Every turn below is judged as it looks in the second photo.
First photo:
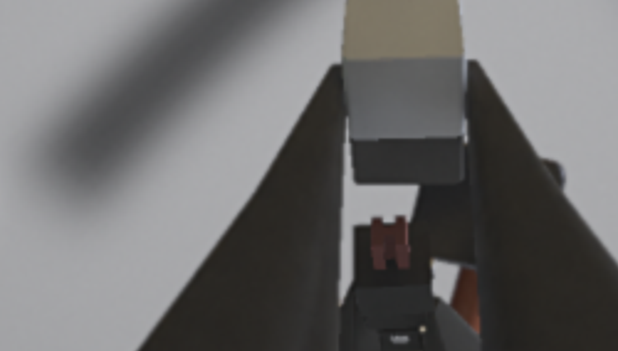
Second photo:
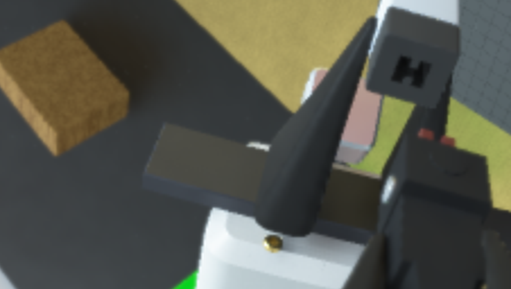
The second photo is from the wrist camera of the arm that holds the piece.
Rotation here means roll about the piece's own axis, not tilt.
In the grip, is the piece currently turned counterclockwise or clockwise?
Clockwise
